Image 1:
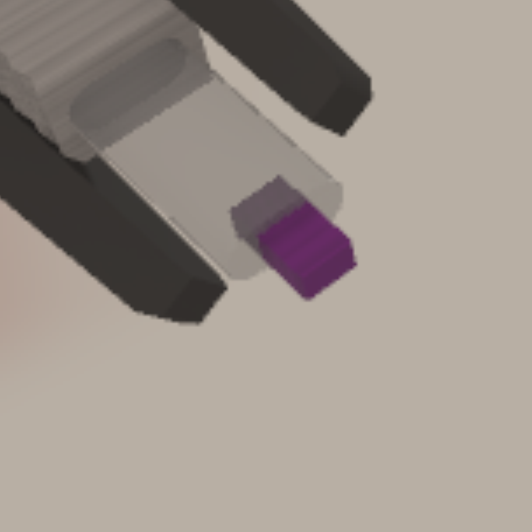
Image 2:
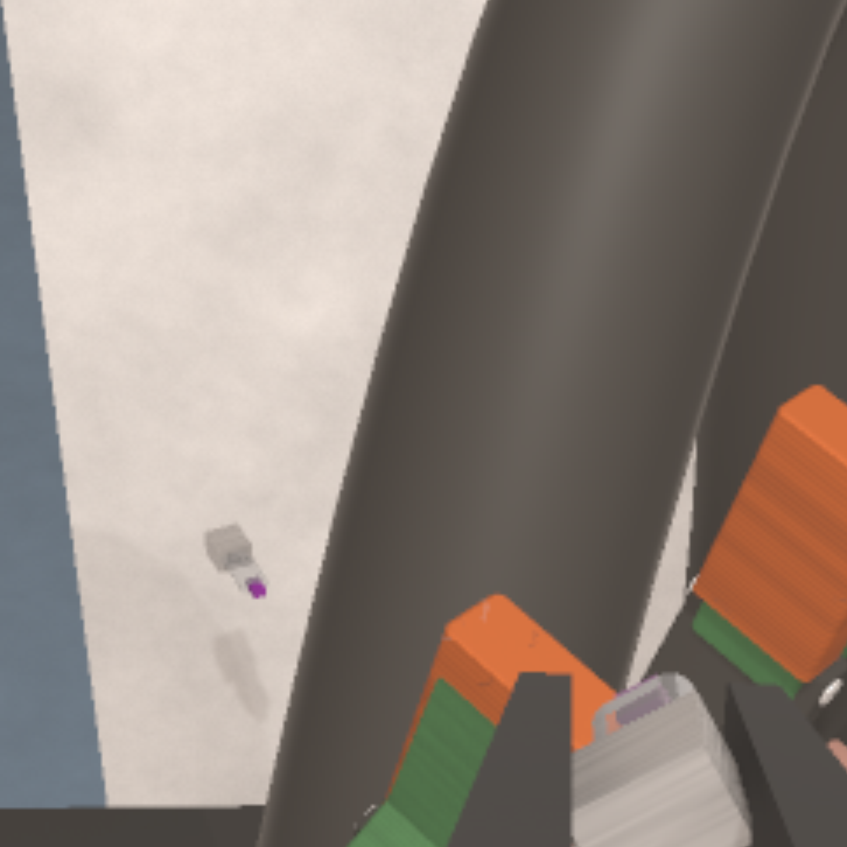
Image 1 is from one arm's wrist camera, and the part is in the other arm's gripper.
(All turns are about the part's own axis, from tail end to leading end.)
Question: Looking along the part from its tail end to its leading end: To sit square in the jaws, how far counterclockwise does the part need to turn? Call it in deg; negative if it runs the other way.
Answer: -31.6
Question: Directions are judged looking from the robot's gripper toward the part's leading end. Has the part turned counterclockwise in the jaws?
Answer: Yes
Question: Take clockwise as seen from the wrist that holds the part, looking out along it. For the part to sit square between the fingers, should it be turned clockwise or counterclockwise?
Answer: Clockwise
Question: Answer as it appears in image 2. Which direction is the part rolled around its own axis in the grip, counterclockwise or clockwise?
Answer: Counterclockwise
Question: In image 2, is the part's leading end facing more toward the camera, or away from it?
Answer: Away
